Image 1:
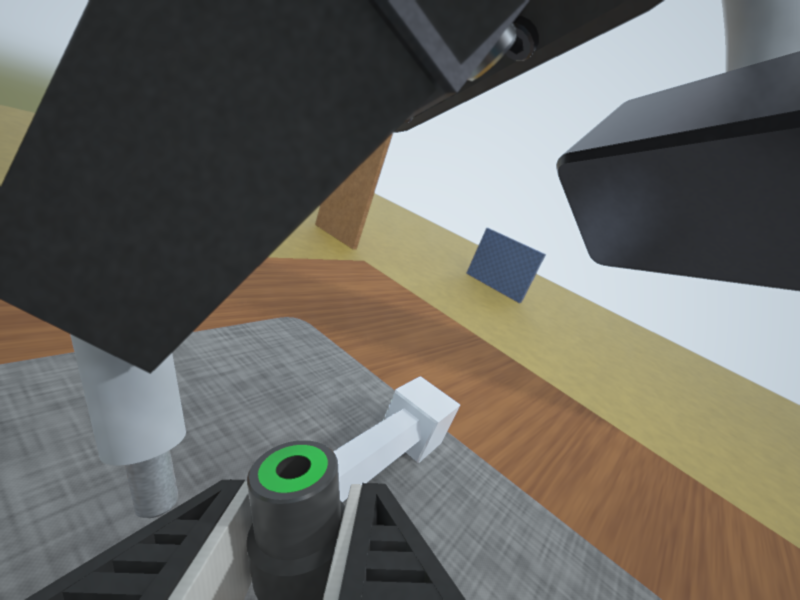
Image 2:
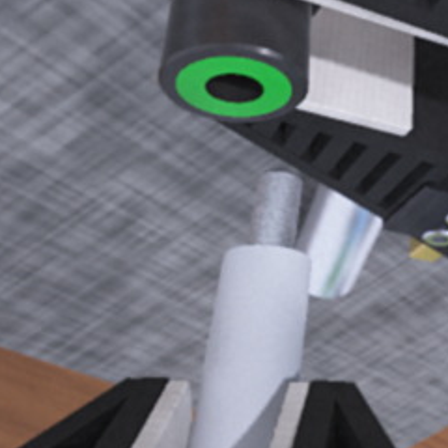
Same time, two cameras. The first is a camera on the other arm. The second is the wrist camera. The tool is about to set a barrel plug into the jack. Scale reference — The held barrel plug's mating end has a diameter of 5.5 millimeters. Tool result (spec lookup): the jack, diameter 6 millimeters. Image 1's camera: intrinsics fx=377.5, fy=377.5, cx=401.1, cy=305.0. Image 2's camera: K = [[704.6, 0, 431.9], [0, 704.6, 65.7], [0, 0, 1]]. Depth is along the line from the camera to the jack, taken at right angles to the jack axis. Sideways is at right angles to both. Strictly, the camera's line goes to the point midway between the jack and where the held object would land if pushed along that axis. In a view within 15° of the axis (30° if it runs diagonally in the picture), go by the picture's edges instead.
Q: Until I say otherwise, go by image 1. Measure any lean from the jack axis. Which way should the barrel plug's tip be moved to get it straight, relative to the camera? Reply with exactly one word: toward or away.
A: away

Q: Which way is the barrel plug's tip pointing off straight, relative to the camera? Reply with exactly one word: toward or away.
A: toward

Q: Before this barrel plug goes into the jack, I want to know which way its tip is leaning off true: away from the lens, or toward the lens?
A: Toward the lens

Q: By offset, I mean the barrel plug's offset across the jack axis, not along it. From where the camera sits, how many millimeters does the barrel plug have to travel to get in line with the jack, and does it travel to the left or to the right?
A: 20 mm, to the right

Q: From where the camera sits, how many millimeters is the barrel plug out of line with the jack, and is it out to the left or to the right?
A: 20 mm, to the left

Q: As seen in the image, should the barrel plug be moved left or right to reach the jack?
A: Right
